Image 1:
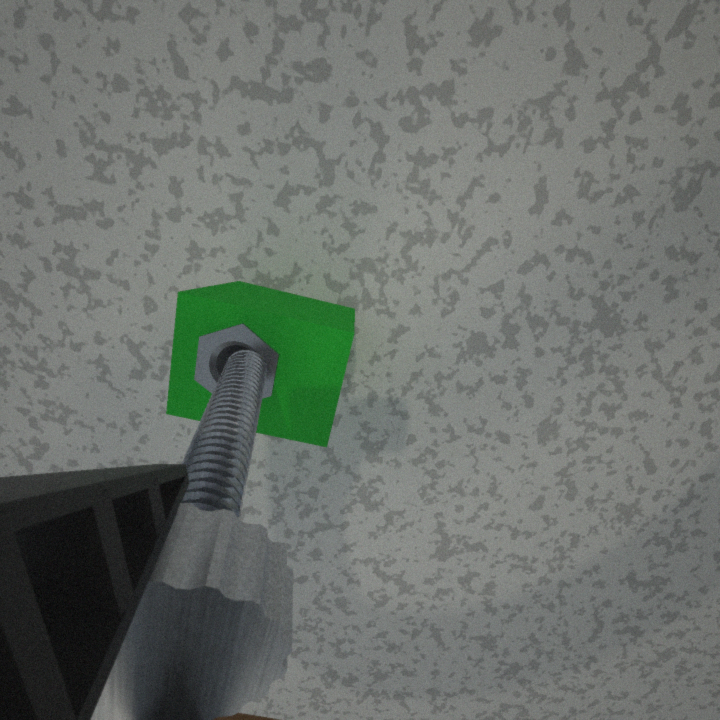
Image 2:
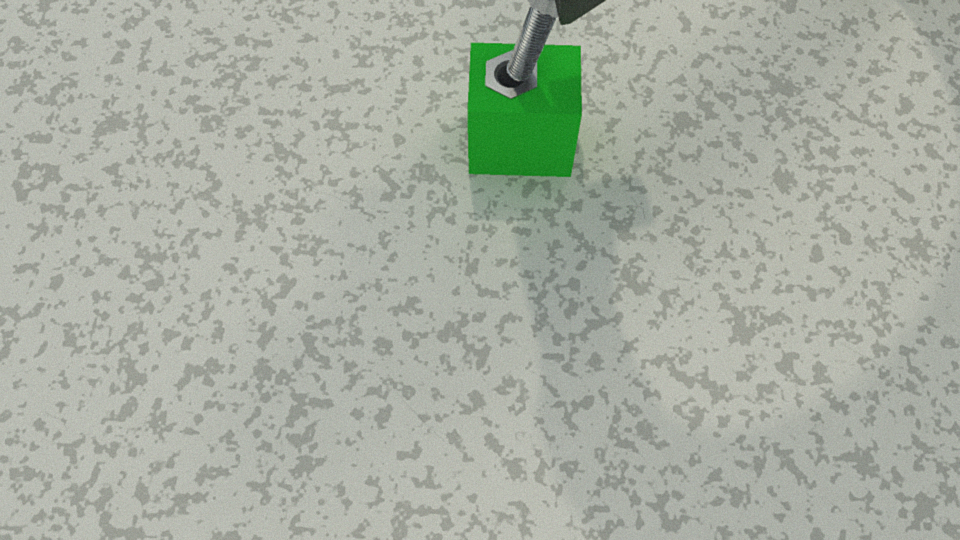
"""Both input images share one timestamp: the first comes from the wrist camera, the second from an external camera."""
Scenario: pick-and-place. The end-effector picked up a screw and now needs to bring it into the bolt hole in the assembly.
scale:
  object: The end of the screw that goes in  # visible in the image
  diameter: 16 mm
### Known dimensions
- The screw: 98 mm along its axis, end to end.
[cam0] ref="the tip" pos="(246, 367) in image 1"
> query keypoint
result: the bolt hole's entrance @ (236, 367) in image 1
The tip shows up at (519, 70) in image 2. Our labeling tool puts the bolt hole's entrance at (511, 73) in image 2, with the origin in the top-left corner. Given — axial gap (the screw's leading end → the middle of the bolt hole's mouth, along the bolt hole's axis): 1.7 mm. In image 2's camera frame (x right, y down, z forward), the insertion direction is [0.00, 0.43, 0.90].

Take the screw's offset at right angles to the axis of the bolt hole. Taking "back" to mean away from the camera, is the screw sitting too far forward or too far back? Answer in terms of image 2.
too far back
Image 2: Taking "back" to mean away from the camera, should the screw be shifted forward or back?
forward
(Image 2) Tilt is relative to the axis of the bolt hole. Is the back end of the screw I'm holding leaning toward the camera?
Yes.
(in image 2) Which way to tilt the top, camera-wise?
Away from the camera.
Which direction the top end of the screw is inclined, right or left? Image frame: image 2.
It is inclined to the right.
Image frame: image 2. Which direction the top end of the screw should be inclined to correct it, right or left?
It should be inclined to the left.
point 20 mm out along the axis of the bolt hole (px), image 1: (216, 384)
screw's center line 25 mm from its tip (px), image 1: (236, 400)
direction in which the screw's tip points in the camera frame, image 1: [-0.16, -0.42, 0.89]
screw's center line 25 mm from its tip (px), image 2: (528, 48)
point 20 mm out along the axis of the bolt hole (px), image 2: (512, 52)
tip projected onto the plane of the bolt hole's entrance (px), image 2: (519, 72)
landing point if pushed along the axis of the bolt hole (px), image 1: (248, 366)
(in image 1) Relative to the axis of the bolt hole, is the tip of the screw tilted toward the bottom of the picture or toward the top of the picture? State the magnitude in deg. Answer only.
9° up
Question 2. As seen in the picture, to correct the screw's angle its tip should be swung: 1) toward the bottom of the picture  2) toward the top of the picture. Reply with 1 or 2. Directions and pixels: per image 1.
1
